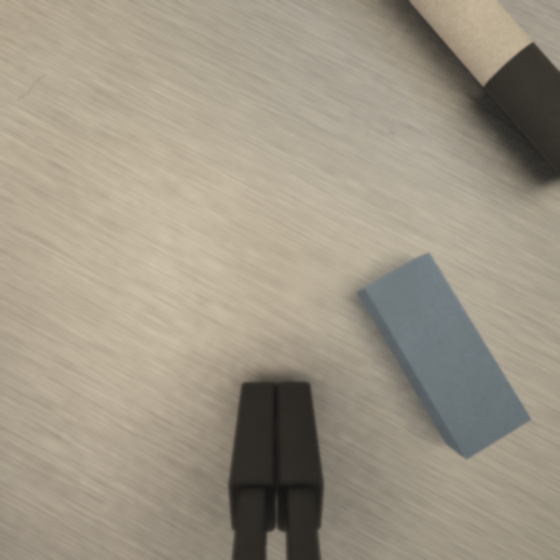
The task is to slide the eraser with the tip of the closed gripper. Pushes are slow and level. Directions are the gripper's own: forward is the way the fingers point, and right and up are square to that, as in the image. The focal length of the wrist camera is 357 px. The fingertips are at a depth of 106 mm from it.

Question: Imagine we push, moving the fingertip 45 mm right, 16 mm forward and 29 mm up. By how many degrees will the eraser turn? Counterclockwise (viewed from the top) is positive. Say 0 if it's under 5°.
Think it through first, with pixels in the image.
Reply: The push goes from [276, 403] to [421, 292].
In the image, it goes mostly right.
The center of mass is at [437, 351].
The push's line passes above the center of mass.
Pushing right, above the center of mass, turns it clockwise.
Answer: -41

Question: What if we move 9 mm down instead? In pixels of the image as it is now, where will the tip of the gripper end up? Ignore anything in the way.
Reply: [276, 424]
